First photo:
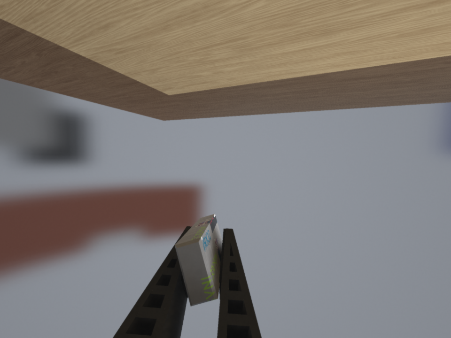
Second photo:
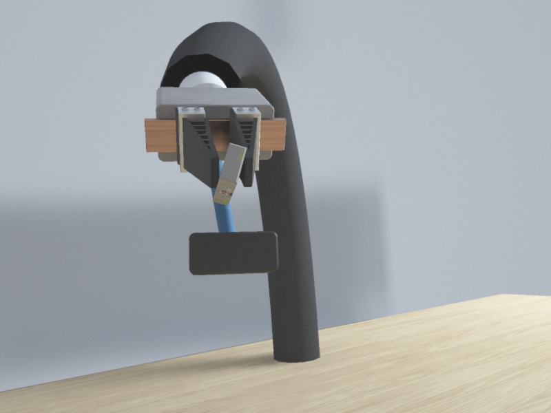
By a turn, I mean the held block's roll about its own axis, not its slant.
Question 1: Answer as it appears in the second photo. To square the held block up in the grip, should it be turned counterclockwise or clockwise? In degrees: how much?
19° counterclockwise
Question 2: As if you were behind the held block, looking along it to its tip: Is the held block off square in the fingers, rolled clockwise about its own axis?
no
